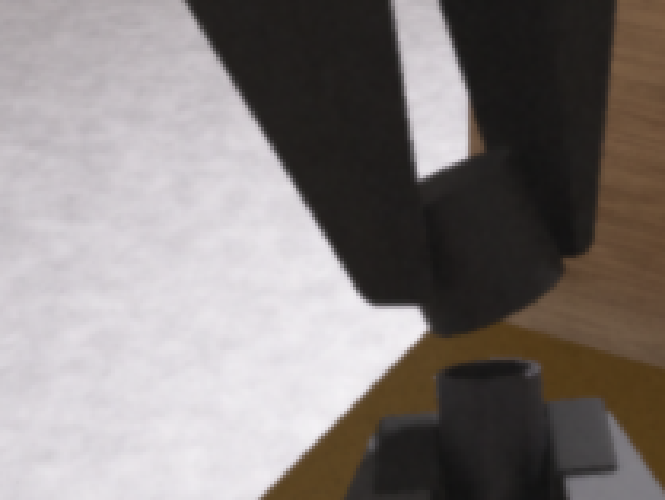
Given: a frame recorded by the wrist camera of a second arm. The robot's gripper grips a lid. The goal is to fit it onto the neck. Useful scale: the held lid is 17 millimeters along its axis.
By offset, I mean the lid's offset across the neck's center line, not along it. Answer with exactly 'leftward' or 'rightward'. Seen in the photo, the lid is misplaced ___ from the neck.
rightward
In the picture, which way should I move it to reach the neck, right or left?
left
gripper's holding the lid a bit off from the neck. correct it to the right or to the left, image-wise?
to the left
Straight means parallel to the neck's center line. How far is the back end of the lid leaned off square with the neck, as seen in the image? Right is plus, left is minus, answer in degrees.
-20.8°
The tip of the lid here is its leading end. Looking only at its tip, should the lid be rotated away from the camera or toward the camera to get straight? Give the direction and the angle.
Toward the camera, 7.8°
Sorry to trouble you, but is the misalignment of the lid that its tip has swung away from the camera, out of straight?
Yes
